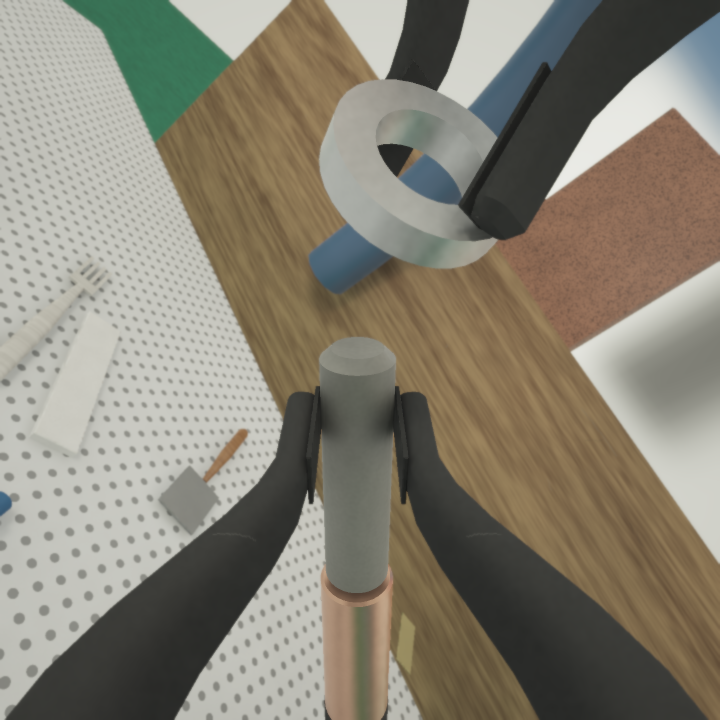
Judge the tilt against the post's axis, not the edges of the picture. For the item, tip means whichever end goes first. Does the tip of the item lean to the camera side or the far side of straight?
It leans to the far side, by 36°.
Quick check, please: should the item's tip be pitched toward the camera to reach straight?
Yes
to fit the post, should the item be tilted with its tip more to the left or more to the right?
right
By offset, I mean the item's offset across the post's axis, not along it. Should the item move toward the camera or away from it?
away
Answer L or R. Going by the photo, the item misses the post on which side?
R
